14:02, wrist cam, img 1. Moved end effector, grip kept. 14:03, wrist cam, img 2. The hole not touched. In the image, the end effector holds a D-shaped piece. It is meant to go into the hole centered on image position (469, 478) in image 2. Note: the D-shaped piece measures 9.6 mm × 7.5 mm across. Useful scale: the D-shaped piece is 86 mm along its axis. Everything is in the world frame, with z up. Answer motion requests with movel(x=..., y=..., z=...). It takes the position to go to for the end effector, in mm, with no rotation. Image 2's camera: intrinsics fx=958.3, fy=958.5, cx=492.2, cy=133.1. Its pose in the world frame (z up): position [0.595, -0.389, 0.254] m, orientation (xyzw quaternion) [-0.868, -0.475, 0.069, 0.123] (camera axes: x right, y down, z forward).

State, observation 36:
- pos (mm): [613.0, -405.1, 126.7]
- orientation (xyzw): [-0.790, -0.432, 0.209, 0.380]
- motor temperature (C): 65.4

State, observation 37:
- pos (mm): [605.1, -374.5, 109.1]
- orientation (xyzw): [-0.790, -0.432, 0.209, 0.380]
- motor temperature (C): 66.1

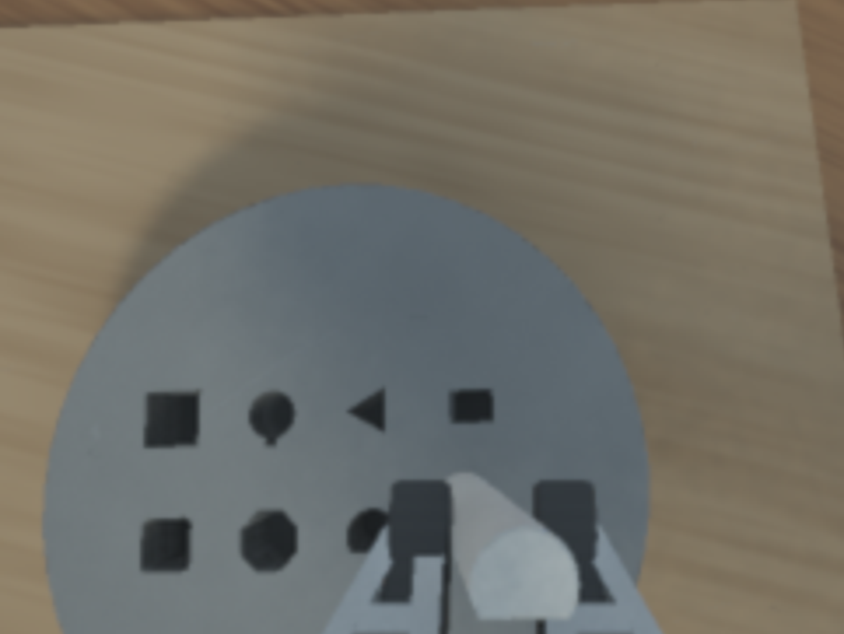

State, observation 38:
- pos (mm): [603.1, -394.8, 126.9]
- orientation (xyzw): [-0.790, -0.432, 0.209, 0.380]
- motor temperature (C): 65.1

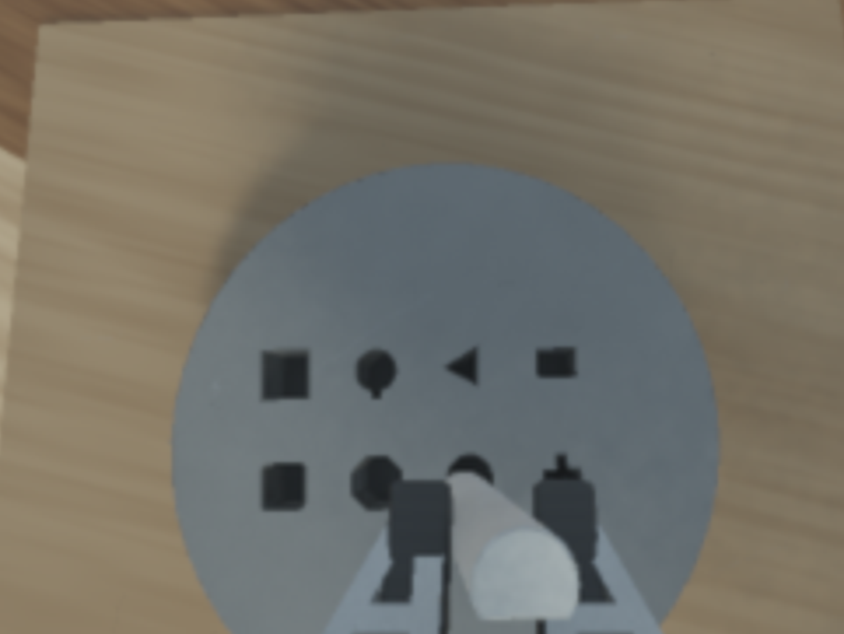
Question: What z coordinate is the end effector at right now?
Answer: 126.9 mm
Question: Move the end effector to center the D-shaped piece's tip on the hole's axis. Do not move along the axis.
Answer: movel(x=602.0, y=-394.1, z=126.9)
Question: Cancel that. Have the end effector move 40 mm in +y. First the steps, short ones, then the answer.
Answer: Now at [603.1, -394.8, 126.9]
Move by [0.0, 40.0, 0.0]
x: 603.1 + 0.0 = 603.1
y: -394.8 + 40.0 = -354.8
z: 126.9 + 0.0 = 126.9
Final answer: movel(x=603.1, y=-354.8, z=126.9)
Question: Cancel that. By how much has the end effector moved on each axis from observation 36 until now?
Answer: [-9.9, 10.3, 0.2]
